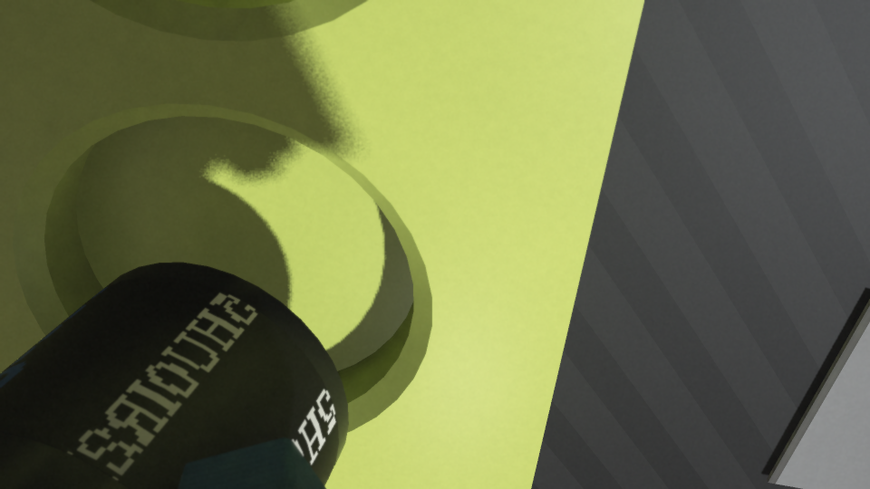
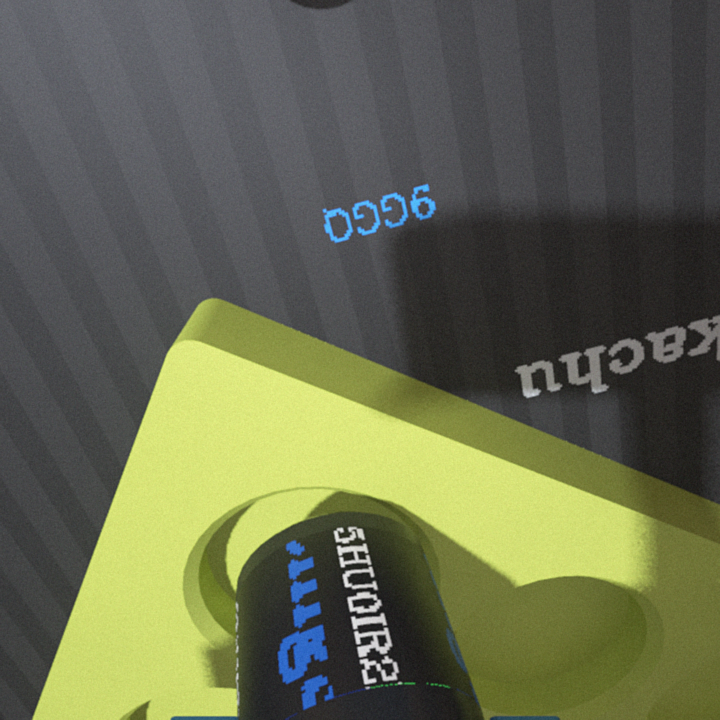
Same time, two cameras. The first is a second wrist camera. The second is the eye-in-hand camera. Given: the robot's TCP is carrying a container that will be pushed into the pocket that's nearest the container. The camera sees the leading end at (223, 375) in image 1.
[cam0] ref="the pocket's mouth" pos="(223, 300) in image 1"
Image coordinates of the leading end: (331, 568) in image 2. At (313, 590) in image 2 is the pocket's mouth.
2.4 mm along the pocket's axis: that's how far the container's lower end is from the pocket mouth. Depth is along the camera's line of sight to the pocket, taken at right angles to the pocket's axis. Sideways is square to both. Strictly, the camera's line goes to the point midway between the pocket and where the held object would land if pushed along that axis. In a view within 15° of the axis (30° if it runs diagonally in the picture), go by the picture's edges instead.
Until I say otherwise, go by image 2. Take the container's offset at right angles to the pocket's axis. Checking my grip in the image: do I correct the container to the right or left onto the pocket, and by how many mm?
Left, 2.7 mm
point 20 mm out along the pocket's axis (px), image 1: (141, 458)
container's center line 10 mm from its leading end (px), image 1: (169, 442)
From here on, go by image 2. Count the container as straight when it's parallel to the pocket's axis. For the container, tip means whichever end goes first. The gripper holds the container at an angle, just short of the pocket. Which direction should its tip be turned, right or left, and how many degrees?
Right, 8 degrees
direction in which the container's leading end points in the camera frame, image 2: [-0.20, -0.52, 0.83]
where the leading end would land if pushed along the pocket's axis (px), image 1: (231, 359)
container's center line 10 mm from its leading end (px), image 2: (342, 630)
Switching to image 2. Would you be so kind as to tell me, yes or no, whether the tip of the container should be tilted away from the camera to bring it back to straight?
Yes
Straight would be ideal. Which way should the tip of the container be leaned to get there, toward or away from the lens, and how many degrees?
Away from the lens, 7°
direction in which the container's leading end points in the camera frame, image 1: [0.26, -0.46, 0.85]
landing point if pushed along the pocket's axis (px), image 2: (331, 556)
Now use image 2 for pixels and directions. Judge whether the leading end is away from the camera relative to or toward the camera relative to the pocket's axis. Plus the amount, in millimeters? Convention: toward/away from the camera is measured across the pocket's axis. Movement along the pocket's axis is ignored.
7.1 mm toward
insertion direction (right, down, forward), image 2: [-0.07, -0.41, 0.91]
